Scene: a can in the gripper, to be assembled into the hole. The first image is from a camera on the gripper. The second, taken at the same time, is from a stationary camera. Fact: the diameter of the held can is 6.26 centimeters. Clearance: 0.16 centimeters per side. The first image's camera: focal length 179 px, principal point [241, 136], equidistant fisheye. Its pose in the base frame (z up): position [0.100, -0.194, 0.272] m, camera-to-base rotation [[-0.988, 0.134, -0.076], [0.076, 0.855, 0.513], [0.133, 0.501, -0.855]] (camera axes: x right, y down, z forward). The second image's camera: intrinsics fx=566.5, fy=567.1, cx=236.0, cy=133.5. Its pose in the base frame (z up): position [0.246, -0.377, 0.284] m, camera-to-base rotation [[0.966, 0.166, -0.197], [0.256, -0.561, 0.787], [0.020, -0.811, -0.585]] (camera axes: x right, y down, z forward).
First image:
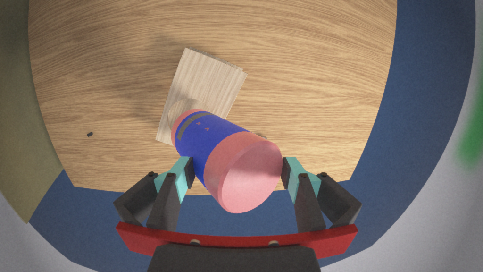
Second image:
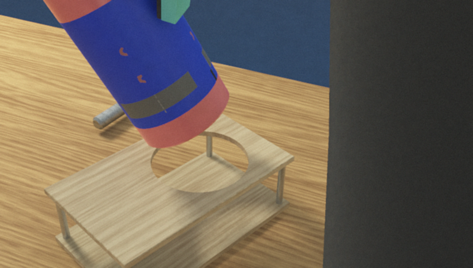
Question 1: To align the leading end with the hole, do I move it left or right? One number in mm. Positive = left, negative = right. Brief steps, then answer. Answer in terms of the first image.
Leading end at [194, 133], hole at [190, 120]
Gap along the axis ≈ 29.6 mm
Pushed straight in, it lands at [196, 122]
Its miss has a component of 6.7 px right
Scale that way ≈ 0.71 px/mm
Offset = 6.7 / 0.71 = 9.4 mm
So: 9.4
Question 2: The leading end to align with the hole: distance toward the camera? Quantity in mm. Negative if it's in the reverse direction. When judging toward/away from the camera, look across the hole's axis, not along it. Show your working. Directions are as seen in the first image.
The first image: leading end at [194, 133], hole at [190, 120]
The second image: leading end at [188, 117], hole at [199, 159]
Let g be the gap along the axis, d the offset away from the first image's camera, and s the offset to the right in the first image
s ≈ 9.5 mm
In the first image it looks 12.9 mm out along the axis: 0.44 g + 0.9 d - 0.04 s = 12.9
In the second image it looks 27.2 mm out along the axis: 0.78 g + 0.46 d + 0.42 s = 27.2
Solving: g = 29.6 mm, d = 0.3 mm
So: 0.3
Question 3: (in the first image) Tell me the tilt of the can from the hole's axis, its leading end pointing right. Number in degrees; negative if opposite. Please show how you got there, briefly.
Leading end at [194, 133]
50 mm back along its center line: [212, 147]
If it were straight, that would be at [190, 157]
The difference has a component of 20.1 px right
At about 0.98 px/mm, that's 20.1 / 0.98 = 20.5 mm
Its tail end leans asin(20.5 / 50) = 24° that way, so its leading end points left
So: -24
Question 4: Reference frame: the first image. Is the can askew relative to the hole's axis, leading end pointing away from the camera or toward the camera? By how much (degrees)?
Away, 16°
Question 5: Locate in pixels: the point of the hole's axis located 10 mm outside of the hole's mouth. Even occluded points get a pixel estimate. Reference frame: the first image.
[189, 124]
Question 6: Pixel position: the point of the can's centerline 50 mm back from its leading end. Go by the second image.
[146, 55]
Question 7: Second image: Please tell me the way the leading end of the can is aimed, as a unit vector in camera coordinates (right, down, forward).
[0.46, 0.75, 0.47]
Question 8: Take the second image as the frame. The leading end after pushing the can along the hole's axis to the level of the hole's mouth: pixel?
[189, 153]
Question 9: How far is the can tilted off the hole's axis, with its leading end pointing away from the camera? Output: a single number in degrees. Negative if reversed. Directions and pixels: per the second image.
-6
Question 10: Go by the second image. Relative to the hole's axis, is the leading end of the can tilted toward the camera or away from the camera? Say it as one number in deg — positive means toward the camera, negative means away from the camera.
6
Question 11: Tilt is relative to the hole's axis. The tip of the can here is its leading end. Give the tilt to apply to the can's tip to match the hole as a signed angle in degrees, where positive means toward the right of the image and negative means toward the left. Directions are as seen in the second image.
-28°
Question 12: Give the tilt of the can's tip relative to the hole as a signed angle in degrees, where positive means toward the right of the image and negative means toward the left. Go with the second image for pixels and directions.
+28°
